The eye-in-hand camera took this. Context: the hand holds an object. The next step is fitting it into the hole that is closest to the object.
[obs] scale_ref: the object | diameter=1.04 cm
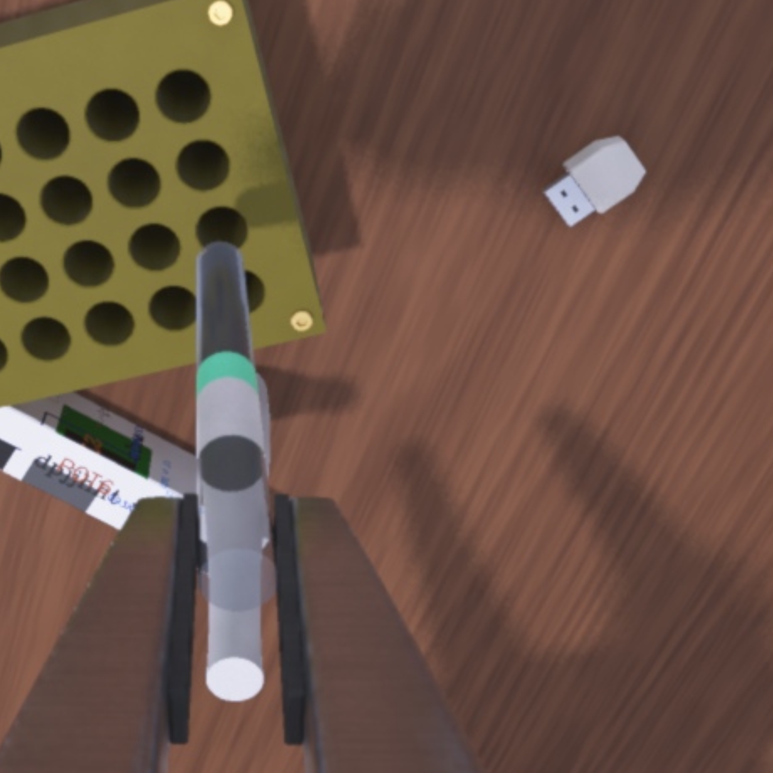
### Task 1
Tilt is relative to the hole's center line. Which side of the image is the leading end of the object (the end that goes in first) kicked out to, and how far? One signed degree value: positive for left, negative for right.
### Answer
2°

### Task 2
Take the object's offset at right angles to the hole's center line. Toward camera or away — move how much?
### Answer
4 mm away from the camera.

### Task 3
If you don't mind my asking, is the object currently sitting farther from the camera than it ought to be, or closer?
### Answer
closer
